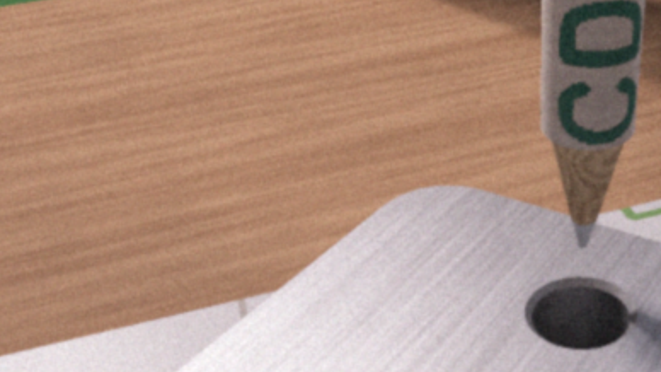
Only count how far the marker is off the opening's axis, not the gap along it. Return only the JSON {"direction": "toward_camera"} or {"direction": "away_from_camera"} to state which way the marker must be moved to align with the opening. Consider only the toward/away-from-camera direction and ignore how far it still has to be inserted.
{"direction": "toward_camera"}
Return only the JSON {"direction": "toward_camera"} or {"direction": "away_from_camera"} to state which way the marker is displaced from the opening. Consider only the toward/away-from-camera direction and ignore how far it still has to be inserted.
{"direction": "away_from_camera"}
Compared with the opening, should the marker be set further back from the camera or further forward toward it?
Further forward
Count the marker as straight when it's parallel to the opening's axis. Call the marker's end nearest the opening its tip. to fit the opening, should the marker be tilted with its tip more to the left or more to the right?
right
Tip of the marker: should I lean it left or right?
Right.
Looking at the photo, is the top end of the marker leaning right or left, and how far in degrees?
Right, 2°
